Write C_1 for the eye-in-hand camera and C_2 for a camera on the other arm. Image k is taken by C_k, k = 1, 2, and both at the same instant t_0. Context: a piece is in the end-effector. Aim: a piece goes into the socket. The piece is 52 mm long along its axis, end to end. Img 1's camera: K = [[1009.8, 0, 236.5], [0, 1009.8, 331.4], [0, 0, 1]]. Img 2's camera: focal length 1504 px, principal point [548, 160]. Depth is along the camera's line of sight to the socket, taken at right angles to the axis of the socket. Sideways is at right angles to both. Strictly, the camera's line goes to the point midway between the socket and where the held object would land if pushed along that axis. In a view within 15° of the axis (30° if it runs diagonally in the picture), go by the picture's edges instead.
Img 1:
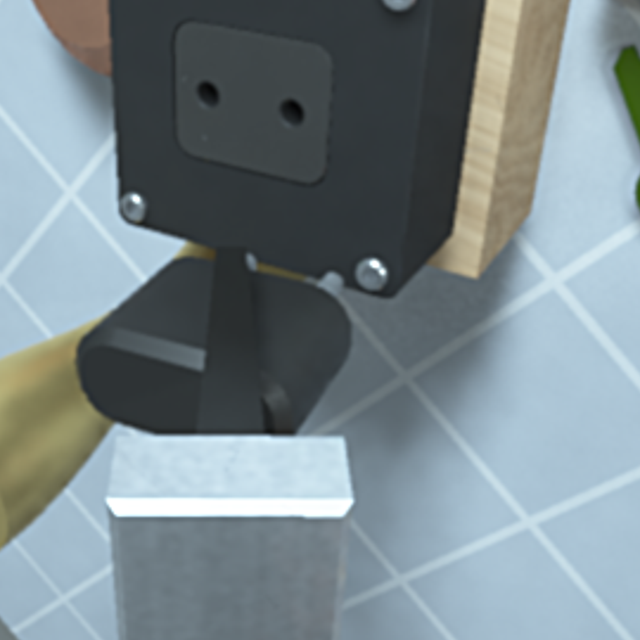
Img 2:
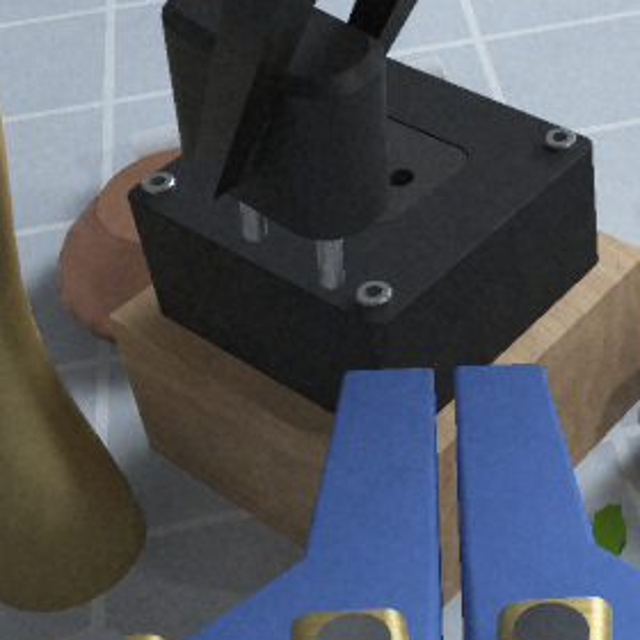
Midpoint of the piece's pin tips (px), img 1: [290, 271]
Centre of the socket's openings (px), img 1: [248, 104]
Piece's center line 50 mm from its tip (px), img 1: [177, 397]
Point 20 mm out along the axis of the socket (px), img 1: [193, 135]
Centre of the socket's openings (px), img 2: [364, 161]
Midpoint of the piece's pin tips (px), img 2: [293, 258]
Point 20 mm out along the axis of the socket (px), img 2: [350, 78]
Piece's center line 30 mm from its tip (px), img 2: [280, 128]
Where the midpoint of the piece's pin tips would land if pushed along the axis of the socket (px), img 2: [296, 274]
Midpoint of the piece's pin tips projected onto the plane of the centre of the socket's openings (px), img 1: [299, 264]
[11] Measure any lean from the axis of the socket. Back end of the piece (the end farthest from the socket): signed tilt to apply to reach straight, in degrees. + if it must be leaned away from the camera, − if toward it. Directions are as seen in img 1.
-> 5°
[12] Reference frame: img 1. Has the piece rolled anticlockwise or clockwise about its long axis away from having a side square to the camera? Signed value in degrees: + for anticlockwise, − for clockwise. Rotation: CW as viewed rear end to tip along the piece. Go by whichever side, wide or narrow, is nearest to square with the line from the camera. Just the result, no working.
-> 34
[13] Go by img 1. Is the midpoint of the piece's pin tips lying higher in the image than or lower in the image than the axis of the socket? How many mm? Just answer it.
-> Lower, 32.0 mm
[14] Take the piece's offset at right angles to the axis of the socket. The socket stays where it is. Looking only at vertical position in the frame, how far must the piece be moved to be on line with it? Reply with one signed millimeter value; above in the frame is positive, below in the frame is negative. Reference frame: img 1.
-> +32.0 mm
